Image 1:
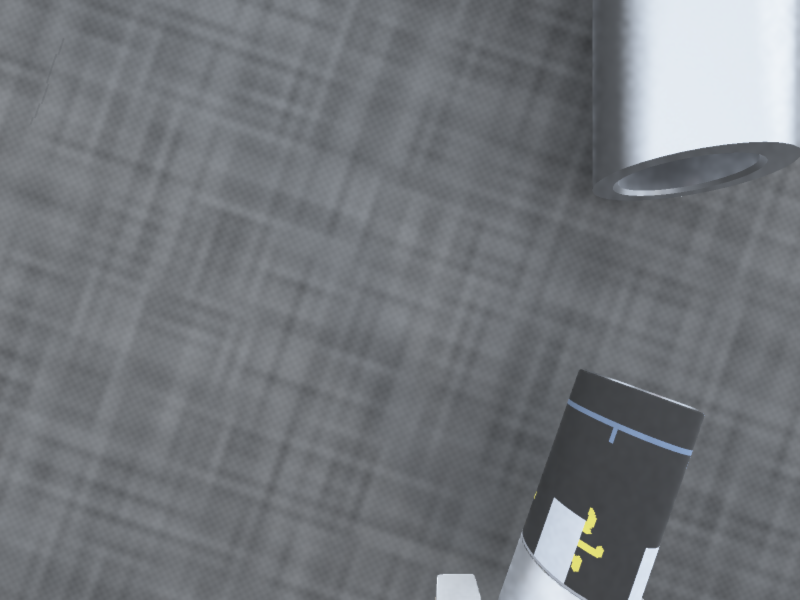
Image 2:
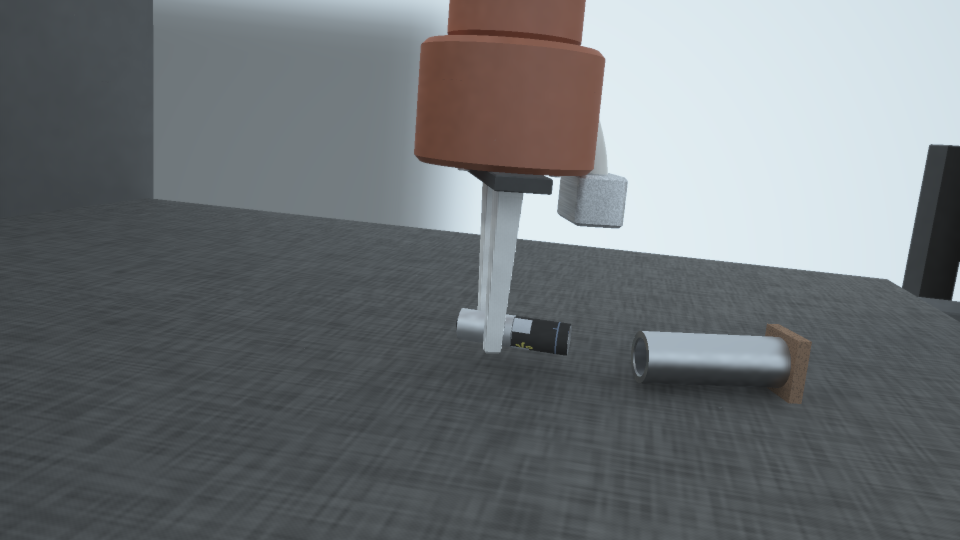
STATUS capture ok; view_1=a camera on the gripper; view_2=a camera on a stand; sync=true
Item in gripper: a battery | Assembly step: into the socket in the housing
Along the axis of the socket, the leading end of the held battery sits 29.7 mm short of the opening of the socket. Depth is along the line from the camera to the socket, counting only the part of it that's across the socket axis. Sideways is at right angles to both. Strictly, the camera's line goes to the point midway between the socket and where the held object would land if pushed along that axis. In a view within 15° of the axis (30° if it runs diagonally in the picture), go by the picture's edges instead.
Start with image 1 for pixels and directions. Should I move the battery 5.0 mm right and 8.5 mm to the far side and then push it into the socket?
No. Tilt the battery's back end 15 degrees right and 13 degrees to the far side, pivoting on its tip. Then make that move, and slide it straight in.
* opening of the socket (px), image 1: (681,177)
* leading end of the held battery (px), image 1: (637,387)
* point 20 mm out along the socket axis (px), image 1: (681,314)
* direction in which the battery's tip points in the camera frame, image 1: [0.34, -0.94, 0.01]
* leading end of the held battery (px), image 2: (569,339)
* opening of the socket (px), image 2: (639,356)
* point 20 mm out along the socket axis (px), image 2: (595,355)
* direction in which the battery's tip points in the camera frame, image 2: [0.97, 0.13, -0.20]
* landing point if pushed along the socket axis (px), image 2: (633,342)
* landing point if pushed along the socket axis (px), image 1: (637,167)
